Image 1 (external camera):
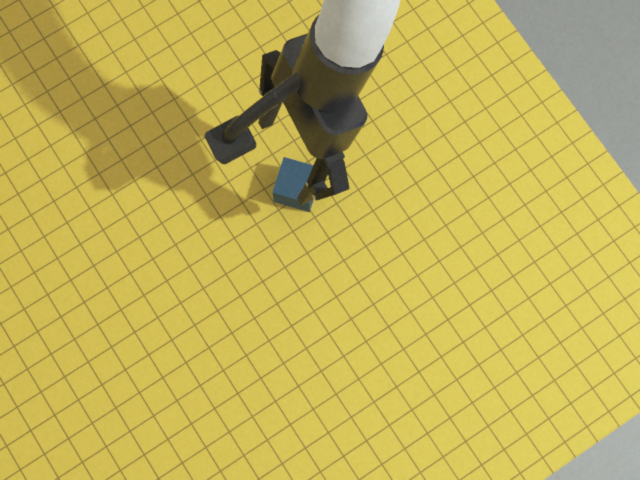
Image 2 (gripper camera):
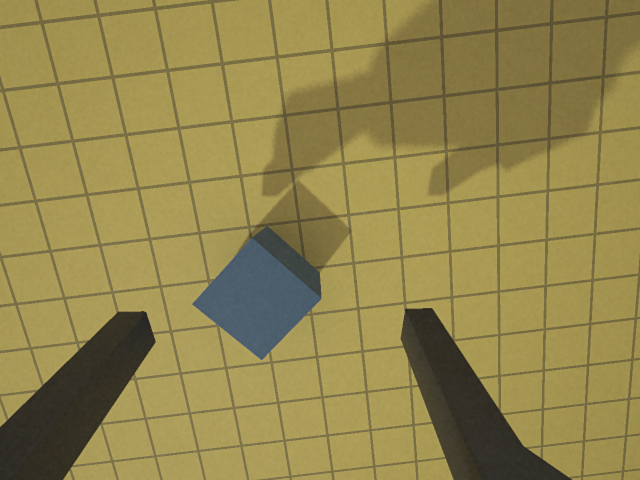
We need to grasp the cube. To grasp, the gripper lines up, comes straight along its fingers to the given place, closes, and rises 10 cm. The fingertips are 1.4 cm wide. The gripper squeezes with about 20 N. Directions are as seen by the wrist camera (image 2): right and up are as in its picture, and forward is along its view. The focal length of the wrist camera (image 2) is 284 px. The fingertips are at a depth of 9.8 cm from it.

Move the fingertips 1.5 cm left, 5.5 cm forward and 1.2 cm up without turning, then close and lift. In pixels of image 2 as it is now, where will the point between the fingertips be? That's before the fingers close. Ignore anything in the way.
[264, 272]

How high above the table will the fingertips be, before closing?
2.5 cm

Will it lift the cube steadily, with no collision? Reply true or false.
true

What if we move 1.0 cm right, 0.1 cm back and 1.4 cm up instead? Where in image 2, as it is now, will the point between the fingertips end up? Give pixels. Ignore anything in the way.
[306, 285]

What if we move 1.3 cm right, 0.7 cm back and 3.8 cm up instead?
[314, 214]
